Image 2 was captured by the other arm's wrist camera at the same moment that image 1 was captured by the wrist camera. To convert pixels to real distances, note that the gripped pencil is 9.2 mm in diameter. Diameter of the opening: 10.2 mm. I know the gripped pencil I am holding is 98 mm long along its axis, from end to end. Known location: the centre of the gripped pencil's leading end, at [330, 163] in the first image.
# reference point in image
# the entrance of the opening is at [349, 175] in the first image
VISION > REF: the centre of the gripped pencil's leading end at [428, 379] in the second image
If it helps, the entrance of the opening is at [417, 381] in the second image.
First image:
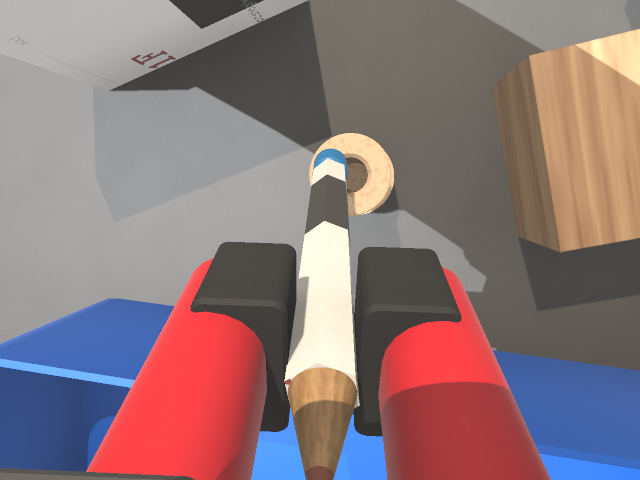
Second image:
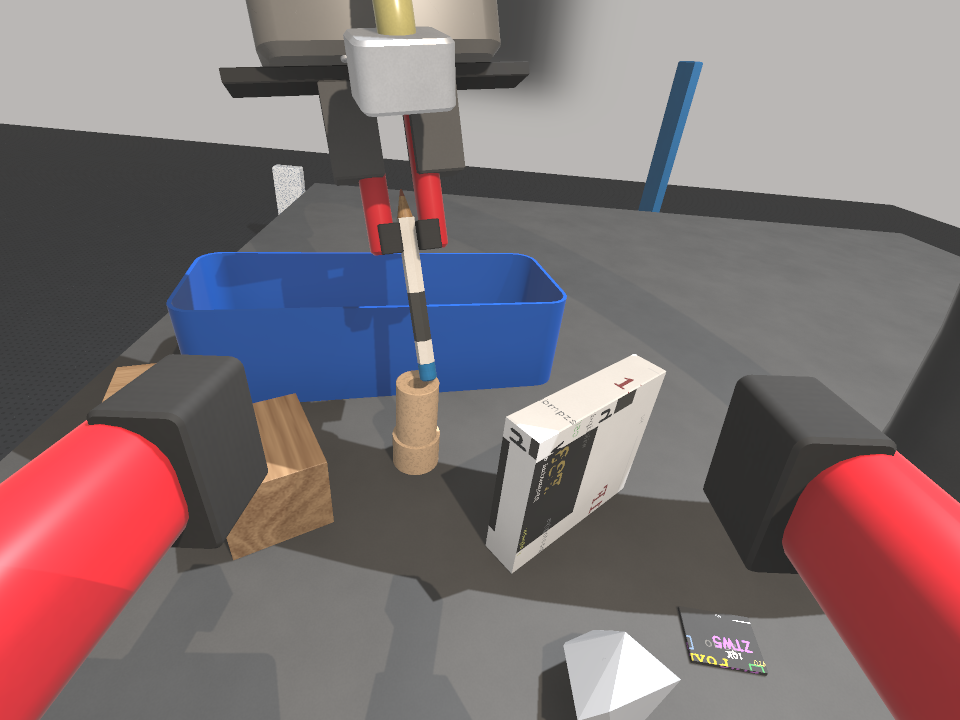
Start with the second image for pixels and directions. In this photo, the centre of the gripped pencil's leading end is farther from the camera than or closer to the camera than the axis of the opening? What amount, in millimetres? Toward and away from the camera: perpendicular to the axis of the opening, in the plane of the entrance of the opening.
closer, 1.6 mm
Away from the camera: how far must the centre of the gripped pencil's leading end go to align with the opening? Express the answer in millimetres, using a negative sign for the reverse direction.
1.6
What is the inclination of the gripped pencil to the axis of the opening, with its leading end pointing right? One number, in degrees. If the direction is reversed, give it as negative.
9.9
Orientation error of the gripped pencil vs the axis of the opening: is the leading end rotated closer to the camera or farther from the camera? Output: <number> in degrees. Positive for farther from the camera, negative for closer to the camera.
-18.6
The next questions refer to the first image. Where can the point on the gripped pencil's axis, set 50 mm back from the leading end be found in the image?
[327, 249]
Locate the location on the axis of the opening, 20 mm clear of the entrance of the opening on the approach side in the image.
[344, 173]
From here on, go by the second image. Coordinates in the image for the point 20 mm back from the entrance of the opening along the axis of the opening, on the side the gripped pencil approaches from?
[418, 350]
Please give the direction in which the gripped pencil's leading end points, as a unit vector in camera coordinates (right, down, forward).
[0.11, 0.96, 0.26]
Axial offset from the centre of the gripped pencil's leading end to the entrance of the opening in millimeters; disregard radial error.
3.0 mm
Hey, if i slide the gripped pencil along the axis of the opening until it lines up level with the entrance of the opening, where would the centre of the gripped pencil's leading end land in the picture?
[428, 383]
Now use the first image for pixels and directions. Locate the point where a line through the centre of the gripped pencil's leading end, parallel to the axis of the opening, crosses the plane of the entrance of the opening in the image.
[331, 164]
